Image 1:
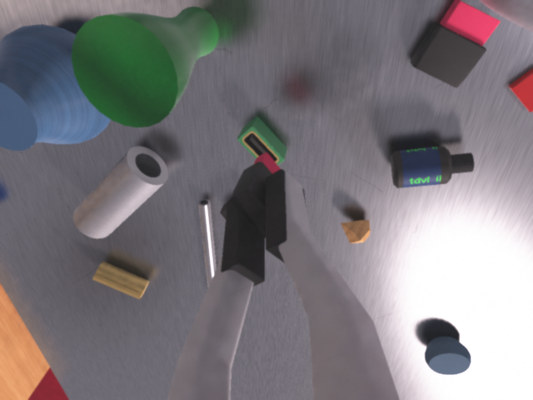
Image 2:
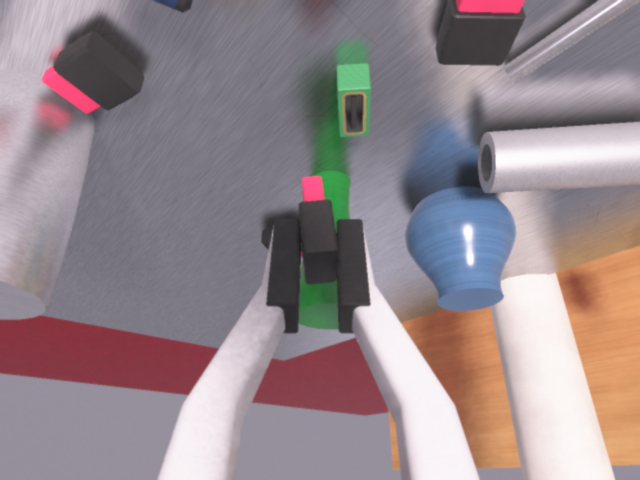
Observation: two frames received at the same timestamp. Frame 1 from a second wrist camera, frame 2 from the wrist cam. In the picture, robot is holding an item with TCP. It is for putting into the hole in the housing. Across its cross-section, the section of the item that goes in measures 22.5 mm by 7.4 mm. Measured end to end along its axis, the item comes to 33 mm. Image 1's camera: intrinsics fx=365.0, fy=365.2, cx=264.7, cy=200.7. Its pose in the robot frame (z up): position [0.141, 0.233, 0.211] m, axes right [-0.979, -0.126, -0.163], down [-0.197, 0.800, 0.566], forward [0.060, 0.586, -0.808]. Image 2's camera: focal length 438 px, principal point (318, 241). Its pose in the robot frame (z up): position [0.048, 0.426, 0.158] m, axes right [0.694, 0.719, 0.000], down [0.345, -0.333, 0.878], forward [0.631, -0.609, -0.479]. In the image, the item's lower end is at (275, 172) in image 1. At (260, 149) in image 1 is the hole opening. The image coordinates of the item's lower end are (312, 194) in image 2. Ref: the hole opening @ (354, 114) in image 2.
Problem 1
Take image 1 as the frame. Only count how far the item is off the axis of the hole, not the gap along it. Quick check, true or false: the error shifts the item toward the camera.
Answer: True

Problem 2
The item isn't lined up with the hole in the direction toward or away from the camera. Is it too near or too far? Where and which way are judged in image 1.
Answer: Too near

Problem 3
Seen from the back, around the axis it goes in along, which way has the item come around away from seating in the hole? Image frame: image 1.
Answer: Clockwise

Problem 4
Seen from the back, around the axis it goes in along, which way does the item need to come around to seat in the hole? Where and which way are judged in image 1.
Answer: Counterclockwise

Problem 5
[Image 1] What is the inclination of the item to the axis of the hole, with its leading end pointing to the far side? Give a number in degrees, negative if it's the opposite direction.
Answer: -5.4

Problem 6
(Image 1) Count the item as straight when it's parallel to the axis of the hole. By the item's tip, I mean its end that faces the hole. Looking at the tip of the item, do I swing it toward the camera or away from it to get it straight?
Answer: Away

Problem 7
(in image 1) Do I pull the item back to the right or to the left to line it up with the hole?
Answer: left

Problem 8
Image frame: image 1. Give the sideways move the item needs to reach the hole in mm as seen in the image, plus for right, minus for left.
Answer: -11 mm

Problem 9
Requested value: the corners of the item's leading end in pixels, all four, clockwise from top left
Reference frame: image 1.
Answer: (255, 158), (266, 151), (294, 185), (283, 191)

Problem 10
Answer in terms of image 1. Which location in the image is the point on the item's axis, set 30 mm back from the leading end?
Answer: (260, 211)

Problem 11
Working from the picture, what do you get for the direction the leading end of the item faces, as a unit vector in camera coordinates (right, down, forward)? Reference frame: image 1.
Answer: [0.24, -0.62, 0.75]

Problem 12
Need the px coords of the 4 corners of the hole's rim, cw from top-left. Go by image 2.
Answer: (344, 94), (363, 93), (362, 132), (345, 132)

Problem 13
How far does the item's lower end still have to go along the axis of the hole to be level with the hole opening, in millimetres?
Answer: 43 mm

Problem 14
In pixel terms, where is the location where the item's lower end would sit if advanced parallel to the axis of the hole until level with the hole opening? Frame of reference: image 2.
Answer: (312, 113)

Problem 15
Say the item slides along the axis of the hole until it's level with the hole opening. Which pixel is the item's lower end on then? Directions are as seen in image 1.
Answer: (285, 134)
